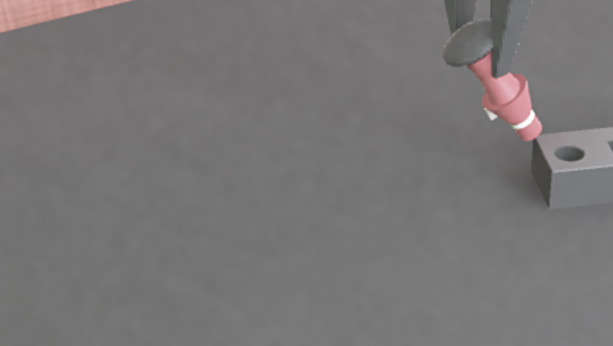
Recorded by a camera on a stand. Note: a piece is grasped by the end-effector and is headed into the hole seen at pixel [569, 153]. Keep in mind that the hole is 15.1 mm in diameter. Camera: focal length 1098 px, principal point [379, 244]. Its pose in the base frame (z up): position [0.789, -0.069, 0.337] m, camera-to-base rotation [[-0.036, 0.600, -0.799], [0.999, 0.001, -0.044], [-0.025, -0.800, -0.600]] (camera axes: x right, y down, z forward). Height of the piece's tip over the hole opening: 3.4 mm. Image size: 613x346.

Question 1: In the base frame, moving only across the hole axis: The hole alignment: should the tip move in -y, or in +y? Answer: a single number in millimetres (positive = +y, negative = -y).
19.2
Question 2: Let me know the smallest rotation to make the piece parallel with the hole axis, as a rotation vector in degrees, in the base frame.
[-31, -6, 0]
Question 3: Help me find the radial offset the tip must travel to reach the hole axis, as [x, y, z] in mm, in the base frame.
[15.6, 19.2, 0.0]
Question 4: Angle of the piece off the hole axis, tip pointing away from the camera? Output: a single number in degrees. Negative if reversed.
10
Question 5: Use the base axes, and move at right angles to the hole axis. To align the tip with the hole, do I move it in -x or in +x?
+x
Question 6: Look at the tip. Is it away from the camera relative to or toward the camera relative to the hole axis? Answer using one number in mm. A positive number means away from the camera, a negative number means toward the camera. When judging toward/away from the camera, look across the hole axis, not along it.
13.1
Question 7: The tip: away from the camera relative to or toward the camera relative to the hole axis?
Away
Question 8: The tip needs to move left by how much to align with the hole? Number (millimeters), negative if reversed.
-21.0
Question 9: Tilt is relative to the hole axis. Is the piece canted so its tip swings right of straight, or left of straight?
Right
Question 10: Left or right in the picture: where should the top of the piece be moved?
Right
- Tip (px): [531, 132]
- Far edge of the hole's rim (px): [569, 145]
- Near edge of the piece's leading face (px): [531, 139]
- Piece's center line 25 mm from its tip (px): [509, 99]
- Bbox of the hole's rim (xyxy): [555, 145, 583, 160]
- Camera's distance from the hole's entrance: 59.3 cm
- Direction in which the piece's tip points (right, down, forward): [0.54, 0.63, 0.56]
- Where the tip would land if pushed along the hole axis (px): [530, 137]
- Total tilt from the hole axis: 32 deg
